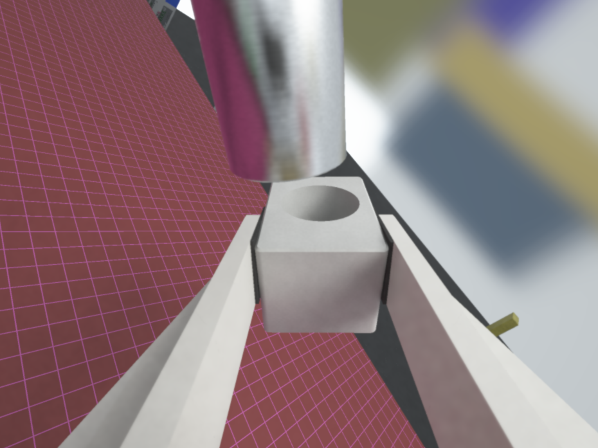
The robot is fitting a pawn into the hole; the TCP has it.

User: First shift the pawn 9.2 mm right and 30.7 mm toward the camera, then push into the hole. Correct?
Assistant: No. That move goes the wrong way. Swing the pawn's back end 5° right, pivoting on its leading end. Move the pawn 9.2 mm right and 30.7 mm away from the camera. Then slide it straight in.
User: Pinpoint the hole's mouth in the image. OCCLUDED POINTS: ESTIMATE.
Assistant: [320, 201]
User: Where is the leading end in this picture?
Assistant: [288, 159]
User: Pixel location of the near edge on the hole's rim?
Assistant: [321, 221]
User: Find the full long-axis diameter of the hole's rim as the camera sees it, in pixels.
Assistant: 79 px
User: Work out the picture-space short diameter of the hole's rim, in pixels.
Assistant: 36 px
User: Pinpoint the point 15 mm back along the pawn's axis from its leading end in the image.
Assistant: [279, 92]
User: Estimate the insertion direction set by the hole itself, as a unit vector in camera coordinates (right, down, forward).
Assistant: [0.01, 0.86, 0.51]
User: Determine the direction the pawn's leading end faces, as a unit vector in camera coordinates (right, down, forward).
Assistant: [0.10, 0.85, 0.51]
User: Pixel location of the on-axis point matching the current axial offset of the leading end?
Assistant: [321, 127]
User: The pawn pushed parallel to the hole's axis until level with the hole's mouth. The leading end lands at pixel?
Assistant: [291, 250]
